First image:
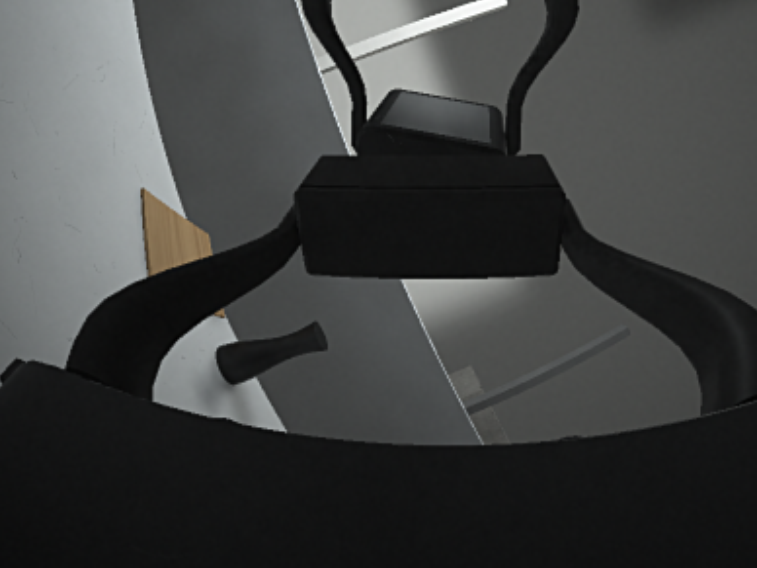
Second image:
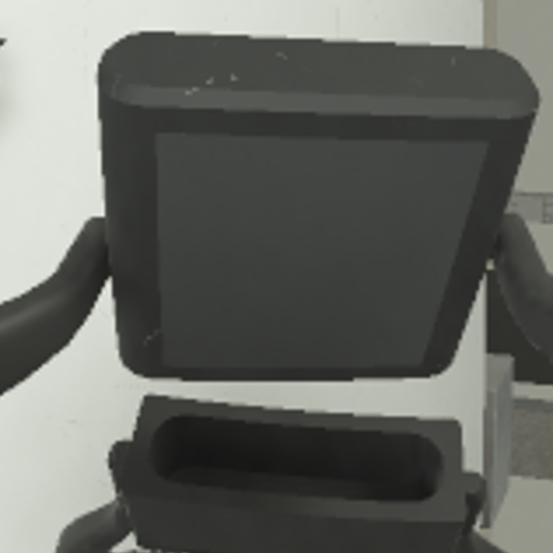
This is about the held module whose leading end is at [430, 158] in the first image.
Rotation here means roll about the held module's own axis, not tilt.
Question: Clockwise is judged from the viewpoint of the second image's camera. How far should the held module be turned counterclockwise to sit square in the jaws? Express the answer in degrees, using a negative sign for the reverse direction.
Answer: -6
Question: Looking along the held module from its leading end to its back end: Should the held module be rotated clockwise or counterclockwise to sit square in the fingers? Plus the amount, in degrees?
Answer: Counterclockwise, 6°
